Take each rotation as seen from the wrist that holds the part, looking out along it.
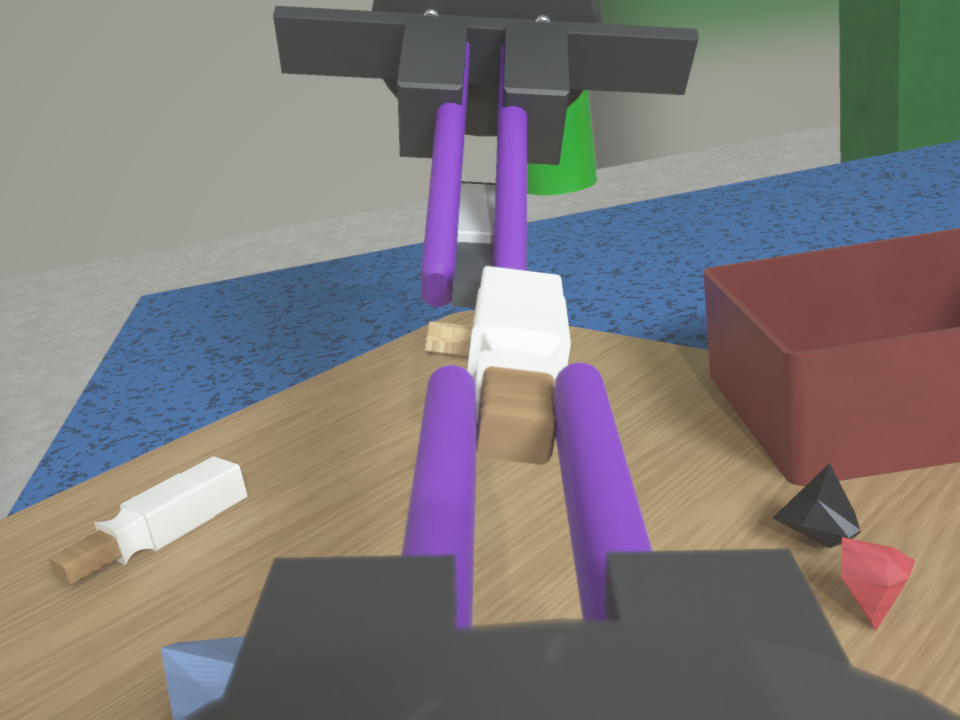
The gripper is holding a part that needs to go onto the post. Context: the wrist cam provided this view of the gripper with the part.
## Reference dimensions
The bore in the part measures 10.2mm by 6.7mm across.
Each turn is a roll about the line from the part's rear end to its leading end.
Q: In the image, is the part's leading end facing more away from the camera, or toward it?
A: Away

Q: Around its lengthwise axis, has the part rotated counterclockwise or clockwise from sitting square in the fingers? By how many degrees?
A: 8° clockwise

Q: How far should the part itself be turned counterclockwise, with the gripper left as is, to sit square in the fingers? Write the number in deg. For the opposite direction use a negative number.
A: 8
